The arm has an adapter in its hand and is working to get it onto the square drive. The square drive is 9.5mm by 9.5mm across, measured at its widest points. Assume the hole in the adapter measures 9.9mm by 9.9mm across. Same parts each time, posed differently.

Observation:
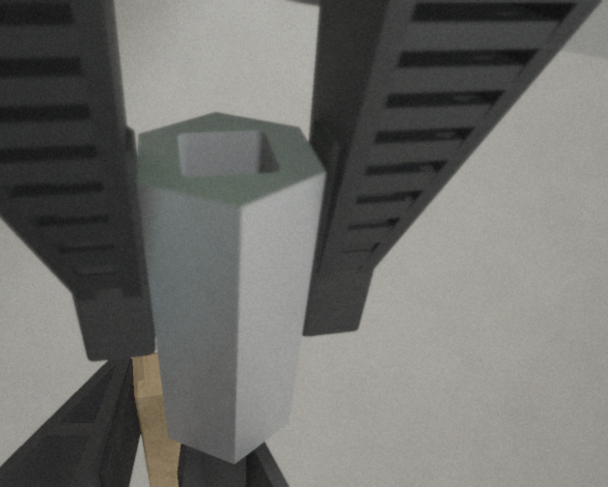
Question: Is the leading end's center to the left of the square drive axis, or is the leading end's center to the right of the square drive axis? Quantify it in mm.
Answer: right, 10.9 mm

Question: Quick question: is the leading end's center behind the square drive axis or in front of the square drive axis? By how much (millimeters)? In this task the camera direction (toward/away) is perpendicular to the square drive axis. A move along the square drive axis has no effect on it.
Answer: in front, 11.0 mm

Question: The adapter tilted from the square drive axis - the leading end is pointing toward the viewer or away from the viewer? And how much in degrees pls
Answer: 0 deg

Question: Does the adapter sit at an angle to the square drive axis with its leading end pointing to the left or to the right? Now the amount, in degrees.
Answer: 0 deg

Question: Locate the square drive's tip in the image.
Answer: (159,365)

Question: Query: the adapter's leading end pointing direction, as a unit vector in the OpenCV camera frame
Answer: [-0.02, 0.79, 0.61]

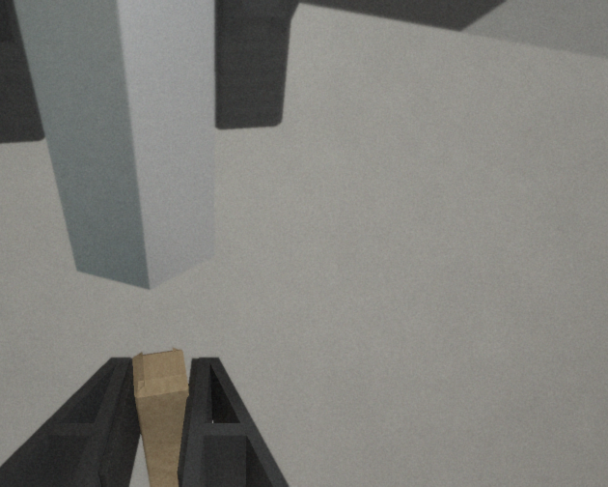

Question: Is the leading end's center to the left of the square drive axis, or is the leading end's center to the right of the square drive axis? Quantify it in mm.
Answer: 0.0 mm

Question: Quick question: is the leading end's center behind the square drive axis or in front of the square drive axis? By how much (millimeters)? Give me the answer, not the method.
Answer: 0.0 mm

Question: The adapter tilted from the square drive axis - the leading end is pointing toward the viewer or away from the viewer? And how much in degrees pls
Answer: away, 1 deg

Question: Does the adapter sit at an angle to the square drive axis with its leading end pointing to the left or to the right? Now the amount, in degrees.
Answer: 0 deg

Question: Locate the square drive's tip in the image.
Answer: (159,365)

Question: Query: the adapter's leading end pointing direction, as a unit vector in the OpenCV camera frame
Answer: [-0.03, 0.79, 0.62]

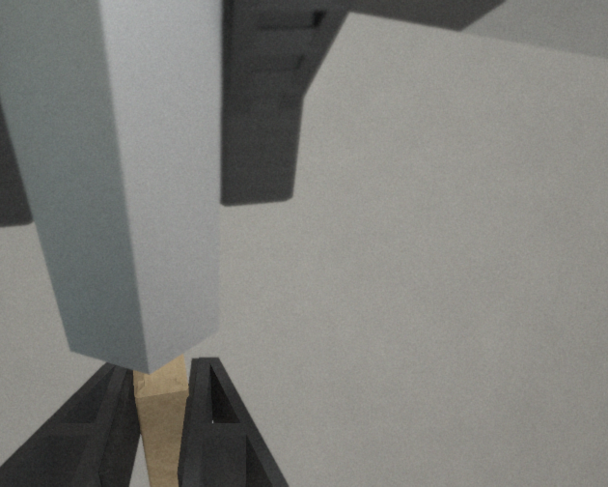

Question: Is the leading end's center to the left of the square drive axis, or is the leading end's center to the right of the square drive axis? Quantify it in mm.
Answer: left, 1.3 mm

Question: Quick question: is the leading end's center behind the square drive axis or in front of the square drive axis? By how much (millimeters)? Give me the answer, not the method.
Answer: in front, 9.7 mm

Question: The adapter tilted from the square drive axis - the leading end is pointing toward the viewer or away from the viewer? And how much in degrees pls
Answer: 0 deg

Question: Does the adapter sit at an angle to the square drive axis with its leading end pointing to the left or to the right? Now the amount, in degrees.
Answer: 0 deg

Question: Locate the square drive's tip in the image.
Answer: (159,365)

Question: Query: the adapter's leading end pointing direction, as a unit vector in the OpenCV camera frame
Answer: [-0.03, 0.79, 0.61]

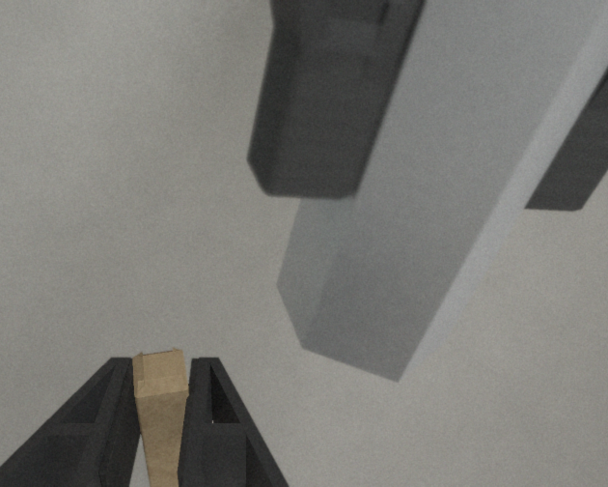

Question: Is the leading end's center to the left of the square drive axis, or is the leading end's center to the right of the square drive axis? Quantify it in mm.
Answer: right, 28.9 mm

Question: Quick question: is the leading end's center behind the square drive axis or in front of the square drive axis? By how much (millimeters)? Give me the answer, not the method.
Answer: in front, 12.8 mm

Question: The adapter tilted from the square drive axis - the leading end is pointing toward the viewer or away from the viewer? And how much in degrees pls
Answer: toward, 3 deg

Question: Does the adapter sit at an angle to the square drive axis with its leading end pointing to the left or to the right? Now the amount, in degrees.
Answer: left, 8 deg

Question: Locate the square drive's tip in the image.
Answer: (159,365)

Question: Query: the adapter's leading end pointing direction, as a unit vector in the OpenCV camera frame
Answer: [-0.18, 0.81, 0.56]

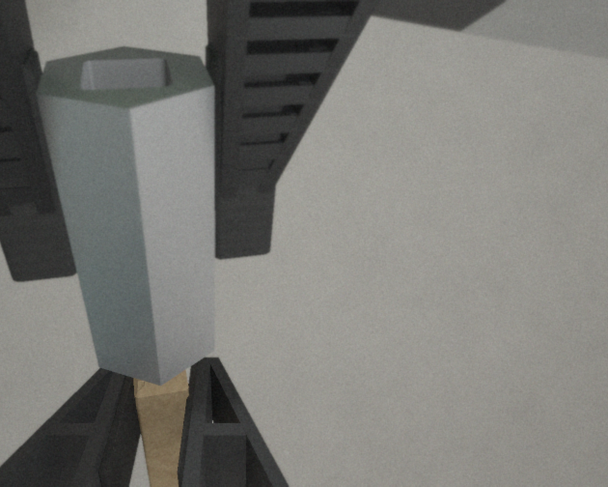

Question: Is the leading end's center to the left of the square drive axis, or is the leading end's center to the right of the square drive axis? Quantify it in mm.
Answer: 0.0 mm

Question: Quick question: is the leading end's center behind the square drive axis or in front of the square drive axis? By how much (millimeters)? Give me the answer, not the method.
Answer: 0.0 mm

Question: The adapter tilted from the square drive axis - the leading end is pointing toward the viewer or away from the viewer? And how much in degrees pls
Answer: 0 deg

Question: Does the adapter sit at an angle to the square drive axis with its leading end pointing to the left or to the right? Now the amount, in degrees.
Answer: 0 deg

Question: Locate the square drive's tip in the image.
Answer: (159,365)

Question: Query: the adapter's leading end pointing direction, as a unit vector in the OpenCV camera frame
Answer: [-0.03, 0.79, 0.61]

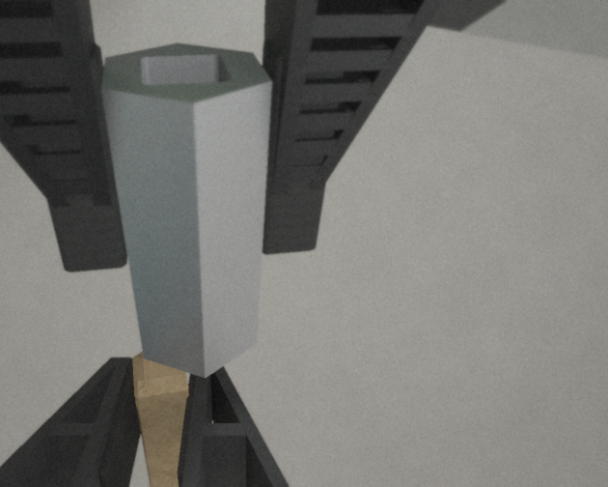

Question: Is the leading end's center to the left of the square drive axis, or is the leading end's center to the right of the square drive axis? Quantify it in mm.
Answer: right, 7.2 mm

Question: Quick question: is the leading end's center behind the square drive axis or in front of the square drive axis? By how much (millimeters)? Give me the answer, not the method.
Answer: behind, 0.4 mm

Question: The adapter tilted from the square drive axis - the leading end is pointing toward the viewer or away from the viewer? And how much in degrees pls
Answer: 0 deg

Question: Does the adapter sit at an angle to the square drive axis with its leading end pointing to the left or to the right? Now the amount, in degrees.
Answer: right, 1 deg

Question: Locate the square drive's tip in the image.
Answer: (159,365)

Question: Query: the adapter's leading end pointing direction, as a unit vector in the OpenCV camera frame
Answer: [-0.02, 0.79, 0.61]

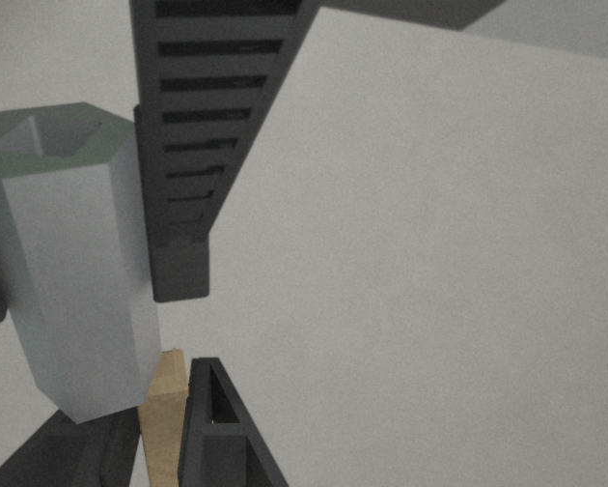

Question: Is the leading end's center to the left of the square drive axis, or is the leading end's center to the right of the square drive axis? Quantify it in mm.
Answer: left, 9.8 mm

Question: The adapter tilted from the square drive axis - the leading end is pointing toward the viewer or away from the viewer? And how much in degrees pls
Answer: 0 deg

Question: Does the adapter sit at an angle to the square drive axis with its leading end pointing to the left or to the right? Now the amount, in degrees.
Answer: 0 deg

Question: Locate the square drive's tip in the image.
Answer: (159,365)

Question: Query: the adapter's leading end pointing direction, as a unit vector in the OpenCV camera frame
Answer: [-0.03, 0.79, 0.61]
